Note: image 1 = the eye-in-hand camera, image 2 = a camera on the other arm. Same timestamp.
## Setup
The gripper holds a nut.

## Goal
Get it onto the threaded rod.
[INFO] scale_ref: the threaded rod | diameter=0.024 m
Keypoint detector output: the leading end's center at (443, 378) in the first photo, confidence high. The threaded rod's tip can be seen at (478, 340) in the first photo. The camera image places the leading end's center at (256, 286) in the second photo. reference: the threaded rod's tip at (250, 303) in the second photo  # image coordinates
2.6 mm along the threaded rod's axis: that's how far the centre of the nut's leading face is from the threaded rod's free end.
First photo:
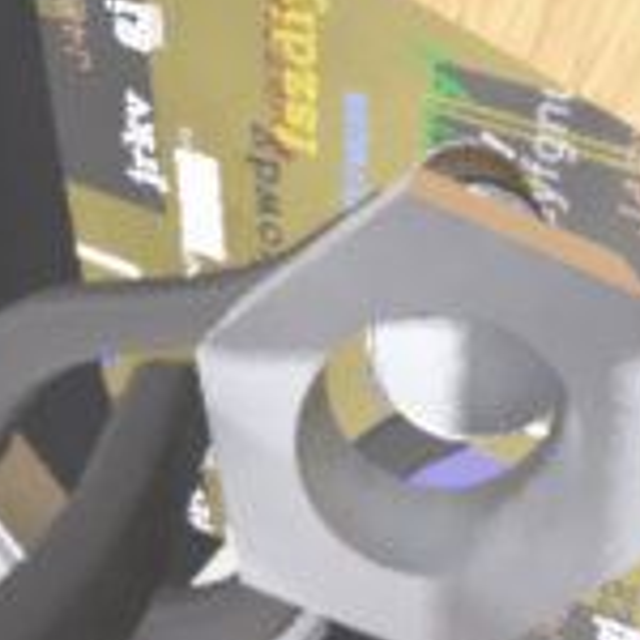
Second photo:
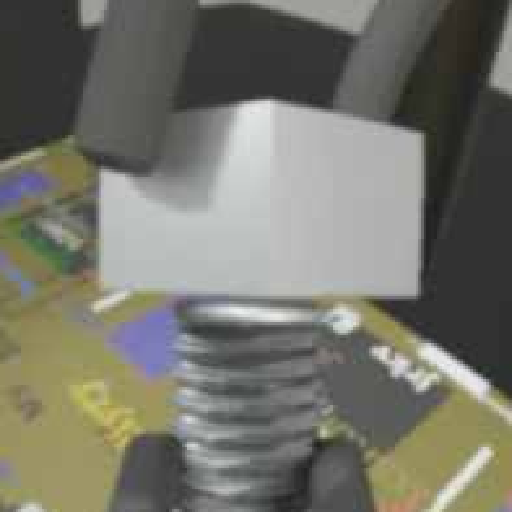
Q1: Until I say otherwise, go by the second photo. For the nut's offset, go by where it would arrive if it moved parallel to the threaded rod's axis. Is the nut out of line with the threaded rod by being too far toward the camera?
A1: Yes
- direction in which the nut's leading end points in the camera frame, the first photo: [0.02, -0.26, 0.97]
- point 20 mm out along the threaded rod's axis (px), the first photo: (484, 403)
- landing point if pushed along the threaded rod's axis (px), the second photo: (256, 305)
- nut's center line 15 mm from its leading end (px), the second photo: (258, 177)
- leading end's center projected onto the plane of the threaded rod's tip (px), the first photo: (443, 371)
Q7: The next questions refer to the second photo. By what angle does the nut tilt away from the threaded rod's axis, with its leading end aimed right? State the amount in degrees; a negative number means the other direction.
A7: 1
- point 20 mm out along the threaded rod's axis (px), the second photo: (254, 165)
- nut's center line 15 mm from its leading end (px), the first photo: (439, 429)
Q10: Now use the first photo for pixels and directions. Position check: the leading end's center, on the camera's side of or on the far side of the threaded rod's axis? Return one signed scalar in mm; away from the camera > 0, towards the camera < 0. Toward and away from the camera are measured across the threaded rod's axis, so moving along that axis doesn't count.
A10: 3.3
